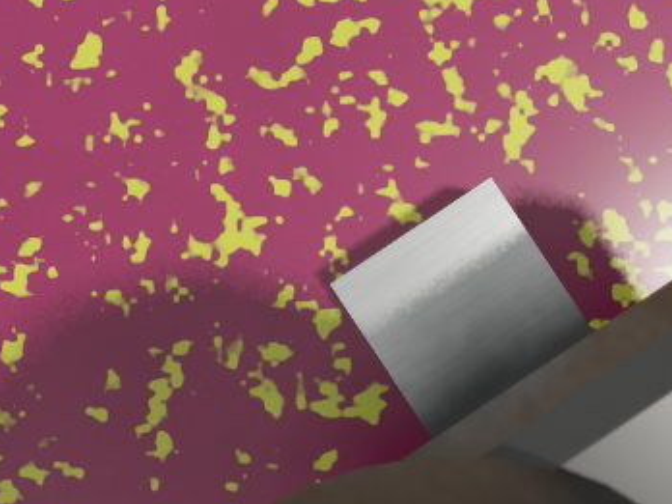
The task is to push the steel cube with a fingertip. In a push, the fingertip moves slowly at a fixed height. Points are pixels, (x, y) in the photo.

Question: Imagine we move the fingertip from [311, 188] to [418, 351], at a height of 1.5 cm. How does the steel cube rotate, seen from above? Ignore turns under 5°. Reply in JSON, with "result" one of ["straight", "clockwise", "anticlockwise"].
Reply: {"result": "anticlockwise"}
